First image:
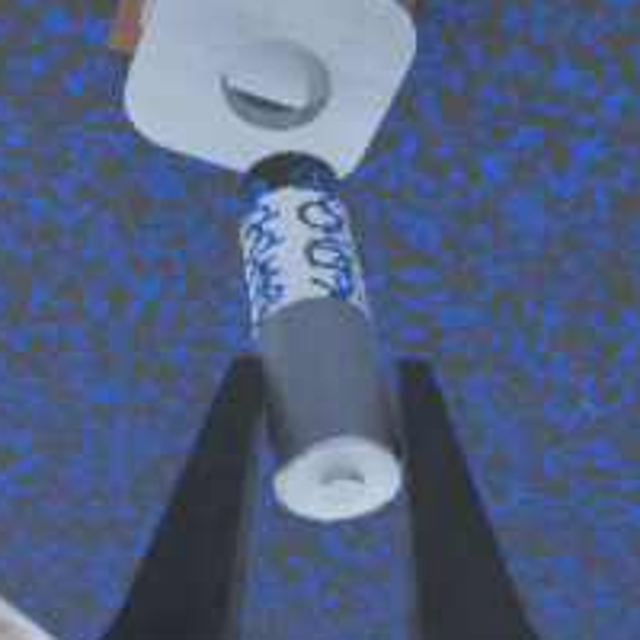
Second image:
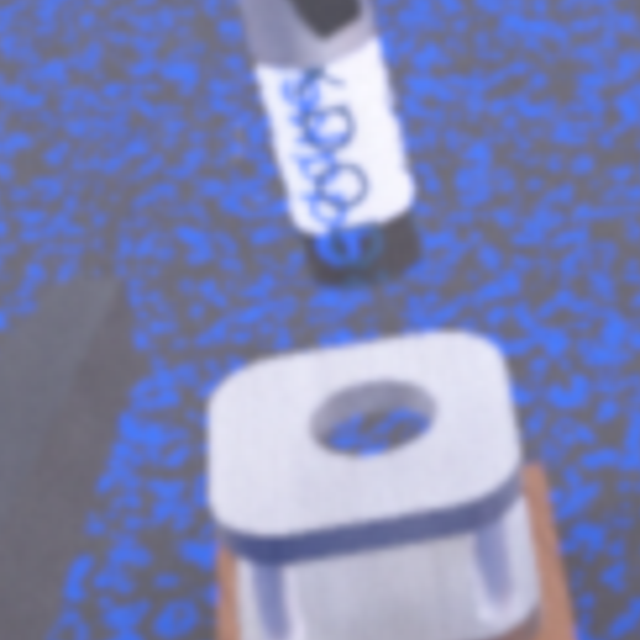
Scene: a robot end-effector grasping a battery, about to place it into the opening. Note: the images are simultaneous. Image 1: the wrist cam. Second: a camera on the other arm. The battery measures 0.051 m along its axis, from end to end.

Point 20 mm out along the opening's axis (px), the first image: (269, 173)
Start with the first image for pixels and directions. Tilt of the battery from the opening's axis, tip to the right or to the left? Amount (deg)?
Left, 9 deg
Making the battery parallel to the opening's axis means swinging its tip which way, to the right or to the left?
Right
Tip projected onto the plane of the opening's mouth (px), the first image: (292, 106)
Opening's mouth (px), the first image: (276, 86)
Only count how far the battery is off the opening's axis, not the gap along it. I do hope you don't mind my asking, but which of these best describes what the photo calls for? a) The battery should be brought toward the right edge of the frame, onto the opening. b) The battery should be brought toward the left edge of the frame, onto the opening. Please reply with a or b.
b
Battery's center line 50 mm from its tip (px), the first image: (341, 482)
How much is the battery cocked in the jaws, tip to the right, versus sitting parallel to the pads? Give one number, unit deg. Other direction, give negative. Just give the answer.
-9
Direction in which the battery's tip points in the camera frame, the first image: [-0.14, -0.70, 0.70]
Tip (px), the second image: (367, 265)
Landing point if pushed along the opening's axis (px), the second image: (390, 398)
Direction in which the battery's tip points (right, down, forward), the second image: [0.16, 0.90, 0.40]
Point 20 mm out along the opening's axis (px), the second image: (348, 279)
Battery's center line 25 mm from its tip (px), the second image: (321, 72)
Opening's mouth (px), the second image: (373, 417)
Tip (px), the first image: (287, 191)
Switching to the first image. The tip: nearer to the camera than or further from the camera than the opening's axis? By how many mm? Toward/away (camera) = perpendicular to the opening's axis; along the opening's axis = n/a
Further, 3 mm
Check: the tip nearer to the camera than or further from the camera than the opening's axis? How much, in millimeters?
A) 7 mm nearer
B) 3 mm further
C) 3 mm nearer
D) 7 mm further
B
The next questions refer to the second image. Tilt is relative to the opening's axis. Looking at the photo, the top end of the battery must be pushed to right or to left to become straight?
right
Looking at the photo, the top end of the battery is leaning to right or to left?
left
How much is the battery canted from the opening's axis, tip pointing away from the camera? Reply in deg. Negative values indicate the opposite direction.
-8
